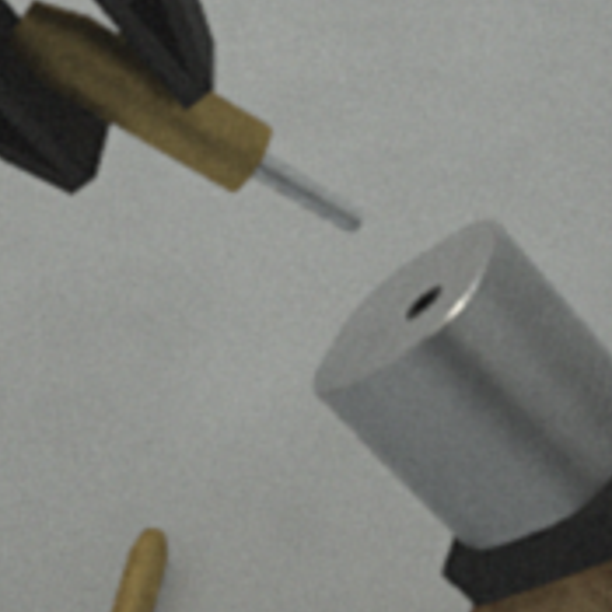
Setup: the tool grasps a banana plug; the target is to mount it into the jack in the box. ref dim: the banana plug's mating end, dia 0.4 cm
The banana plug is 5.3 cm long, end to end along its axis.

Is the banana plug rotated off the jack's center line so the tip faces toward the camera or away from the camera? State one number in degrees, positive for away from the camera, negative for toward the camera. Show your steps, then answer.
If it were straight, the banana plug would be seen about 79° from end-on
It's seen about 66° from end-on
Its rear end leans 79 - 66 = 13° toward the camera, so its tip points away from the camera
Answer: 13
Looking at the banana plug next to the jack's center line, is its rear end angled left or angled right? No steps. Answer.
Left
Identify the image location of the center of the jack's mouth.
(423, 302)
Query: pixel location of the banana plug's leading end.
(358, 223)
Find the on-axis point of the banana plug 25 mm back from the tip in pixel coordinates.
(204, 132)
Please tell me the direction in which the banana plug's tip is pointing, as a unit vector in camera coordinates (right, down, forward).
[0.80, 0.49, 0.35]
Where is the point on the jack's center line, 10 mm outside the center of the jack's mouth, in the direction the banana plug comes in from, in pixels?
(376, 250)
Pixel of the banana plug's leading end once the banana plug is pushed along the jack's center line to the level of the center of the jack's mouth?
(425, 297)
